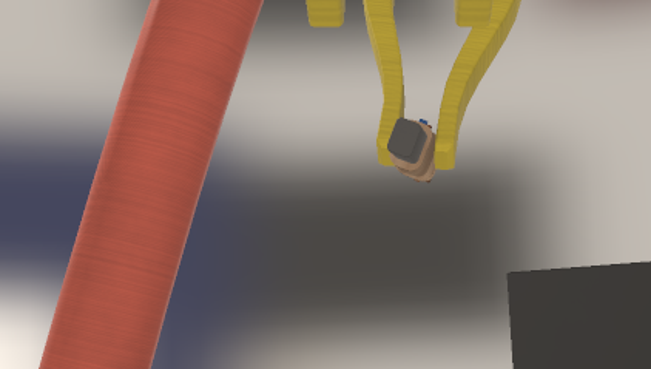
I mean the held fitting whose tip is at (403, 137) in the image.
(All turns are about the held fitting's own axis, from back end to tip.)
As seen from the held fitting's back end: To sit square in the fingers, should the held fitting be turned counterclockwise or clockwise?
clockwise
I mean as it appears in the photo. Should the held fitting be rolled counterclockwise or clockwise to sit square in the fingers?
counterclockwise
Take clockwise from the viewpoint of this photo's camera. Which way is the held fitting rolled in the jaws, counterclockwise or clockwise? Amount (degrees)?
17° clockwise
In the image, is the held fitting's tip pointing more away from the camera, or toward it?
toward
